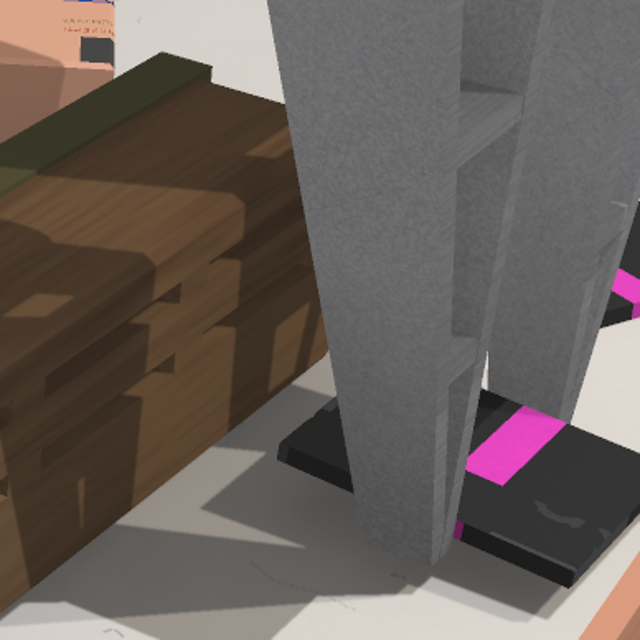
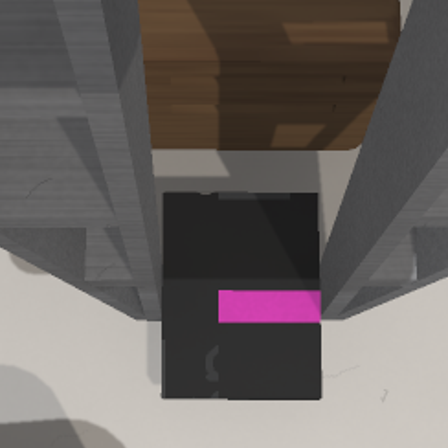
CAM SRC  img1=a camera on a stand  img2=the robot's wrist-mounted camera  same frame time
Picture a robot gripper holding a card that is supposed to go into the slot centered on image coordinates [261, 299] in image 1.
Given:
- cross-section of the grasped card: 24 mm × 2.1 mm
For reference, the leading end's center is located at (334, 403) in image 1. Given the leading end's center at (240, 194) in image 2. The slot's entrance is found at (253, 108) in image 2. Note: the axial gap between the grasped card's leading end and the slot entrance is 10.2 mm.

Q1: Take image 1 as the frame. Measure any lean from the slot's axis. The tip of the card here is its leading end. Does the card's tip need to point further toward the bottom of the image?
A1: Yes
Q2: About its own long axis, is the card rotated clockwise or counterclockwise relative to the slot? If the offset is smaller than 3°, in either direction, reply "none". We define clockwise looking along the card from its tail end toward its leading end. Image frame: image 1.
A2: none
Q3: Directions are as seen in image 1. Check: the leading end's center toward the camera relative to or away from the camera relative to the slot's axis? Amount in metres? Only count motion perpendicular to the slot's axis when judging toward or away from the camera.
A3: 0.0027 m away
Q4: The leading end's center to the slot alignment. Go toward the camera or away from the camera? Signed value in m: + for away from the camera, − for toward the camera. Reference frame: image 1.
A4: -0.0027
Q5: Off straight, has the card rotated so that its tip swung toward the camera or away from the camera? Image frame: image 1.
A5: Toward the camera
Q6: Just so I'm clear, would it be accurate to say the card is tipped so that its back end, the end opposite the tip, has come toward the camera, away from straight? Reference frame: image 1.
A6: No
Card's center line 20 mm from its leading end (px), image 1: (511, 478)
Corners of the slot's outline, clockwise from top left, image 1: (202, 332), (317, 248), (315, 268), (201, 353)
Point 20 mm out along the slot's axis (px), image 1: (436, 357)
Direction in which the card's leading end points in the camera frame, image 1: [-0.81, -0.35, 0.47]
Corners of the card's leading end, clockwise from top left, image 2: (162, 191), (318, 192), (316, 196), (163, 196)
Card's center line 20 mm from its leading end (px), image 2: (240, 320)
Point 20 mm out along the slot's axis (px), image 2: (255, 235)
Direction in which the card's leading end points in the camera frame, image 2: [0.00, -0.99, 0.14]
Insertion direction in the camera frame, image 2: [0.00, -0.98, 0.22]
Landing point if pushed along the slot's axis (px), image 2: (239, 133)
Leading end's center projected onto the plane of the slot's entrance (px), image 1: (247, 372)
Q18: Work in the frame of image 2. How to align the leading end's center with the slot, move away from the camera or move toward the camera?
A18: Toward
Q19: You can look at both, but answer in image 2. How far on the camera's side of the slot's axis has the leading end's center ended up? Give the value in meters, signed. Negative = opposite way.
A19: -0.0078
